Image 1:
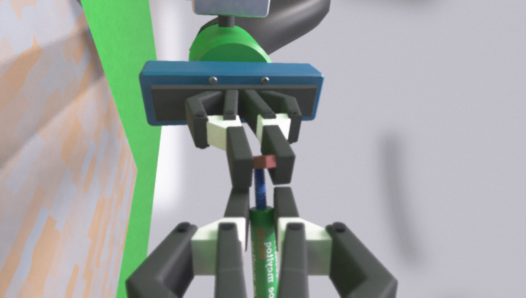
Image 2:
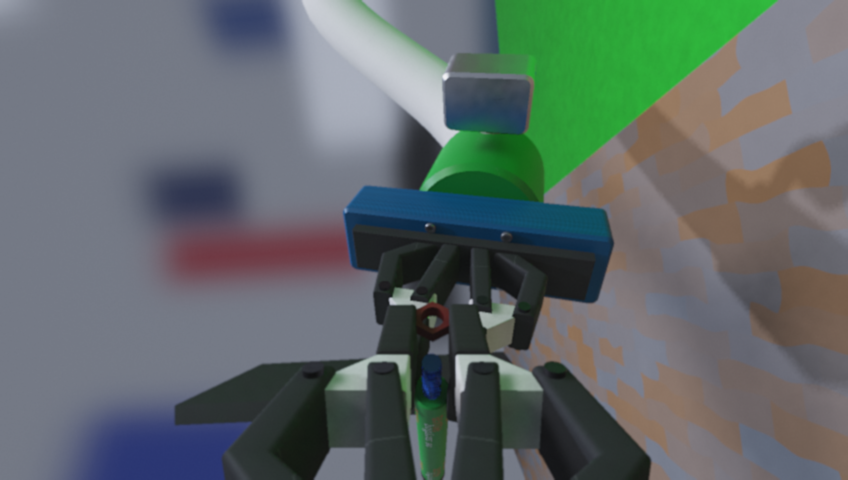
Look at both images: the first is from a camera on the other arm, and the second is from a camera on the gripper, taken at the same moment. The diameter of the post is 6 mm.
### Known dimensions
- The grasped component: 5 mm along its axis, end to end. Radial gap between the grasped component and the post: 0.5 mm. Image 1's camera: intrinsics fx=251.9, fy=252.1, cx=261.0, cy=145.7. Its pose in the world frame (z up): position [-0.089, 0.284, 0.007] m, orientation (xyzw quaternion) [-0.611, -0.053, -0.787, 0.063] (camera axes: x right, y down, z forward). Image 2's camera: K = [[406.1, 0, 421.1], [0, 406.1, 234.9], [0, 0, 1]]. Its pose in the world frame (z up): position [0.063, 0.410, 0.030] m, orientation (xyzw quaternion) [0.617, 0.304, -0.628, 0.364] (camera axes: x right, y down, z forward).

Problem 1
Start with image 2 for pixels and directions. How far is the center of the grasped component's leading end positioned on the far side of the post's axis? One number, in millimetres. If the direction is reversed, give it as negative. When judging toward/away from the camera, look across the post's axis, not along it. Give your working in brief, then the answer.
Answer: Image 2: leading end at [432, 326], post at [431, 362]
Image 1: leading end at [263, 167], post at [258, 165]
Let g be the gap along the axis, d the offset away from image 2's camera, and s the offset to the right in image 2
s ≈ 0.5 mm
In image 2 it looks 10.6 mm out along the axis: 0.43 g + 0.9 d = 10.6
In image 1 it looks -0.8 mm out along the axis: 1.0 g - 0.08 d - 0.02 s = -0.8
Solving: g = 0.1 mm, d = 11.7 mm
Answer: +11.7
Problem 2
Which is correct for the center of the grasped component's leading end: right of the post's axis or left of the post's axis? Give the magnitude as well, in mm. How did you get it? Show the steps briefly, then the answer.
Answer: Leading end at [432, 326], post at [431, 362]
Gap along the axis ≈ 0.2 mm
Pushed straight on, it lands at [432, 326]
Its miss has a component of 1.5 px right
Scale that way ≈ 3.39 px/mm
Offset = 1.5 / 3.39 = 0.4 mm
Answer: 0.4 mm right
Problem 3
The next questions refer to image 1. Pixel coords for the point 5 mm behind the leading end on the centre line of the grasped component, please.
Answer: [262, 156]
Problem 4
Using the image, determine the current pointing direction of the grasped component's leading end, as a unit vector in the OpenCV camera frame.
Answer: [0.05, 1.00, 0.02]
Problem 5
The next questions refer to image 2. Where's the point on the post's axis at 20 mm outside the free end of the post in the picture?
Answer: [431, 326]
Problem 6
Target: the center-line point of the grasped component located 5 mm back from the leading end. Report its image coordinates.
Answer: [432, 317]
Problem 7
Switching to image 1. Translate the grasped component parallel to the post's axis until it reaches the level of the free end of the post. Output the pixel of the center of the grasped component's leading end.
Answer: [263, 167]
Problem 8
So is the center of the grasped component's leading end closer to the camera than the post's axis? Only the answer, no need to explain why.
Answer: yes
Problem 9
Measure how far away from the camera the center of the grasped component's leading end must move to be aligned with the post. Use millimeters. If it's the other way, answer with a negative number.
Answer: +11.4
